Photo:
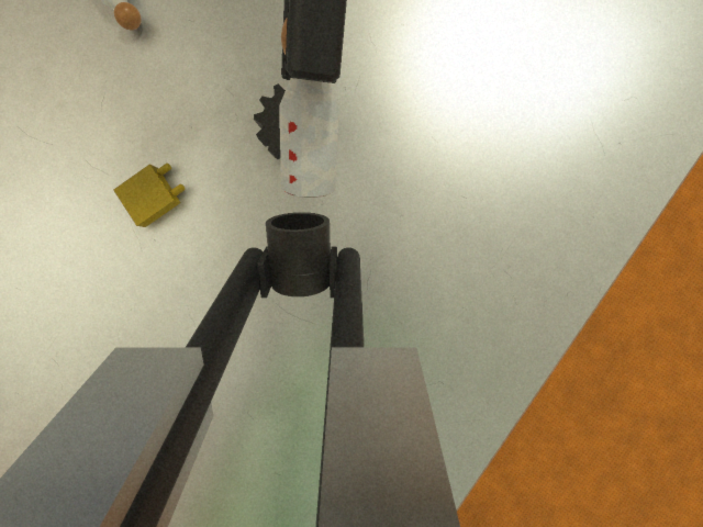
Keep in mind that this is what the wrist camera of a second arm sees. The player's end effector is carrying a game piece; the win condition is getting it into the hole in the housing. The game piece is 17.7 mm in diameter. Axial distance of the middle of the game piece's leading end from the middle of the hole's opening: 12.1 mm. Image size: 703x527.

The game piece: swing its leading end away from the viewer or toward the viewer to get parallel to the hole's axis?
toward
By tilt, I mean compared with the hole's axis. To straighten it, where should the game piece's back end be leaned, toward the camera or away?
It should be leaned away from the camera.
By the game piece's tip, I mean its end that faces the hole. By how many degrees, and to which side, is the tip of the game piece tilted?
3° to the left
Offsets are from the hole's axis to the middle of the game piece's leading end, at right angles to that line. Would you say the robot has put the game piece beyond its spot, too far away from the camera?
No
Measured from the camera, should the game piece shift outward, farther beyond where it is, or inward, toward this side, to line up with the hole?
Outward
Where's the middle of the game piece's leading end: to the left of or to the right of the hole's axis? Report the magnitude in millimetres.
right, 4.2 mm
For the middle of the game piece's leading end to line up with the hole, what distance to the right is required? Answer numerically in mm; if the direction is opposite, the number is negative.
-4.2
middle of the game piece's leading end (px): (308, 188)
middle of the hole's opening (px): (297, 221)
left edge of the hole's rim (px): (271, 222)
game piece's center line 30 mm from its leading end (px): (309, 89)
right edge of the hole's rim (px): (324, 220)
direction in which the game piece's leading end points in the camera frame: [-0.06, 0.86, 0.50]
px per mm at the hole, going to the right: 2.9
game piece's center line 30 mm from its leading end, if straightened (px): (303, 88)
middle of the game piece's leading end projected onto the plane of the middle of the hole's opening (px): (310, 223)
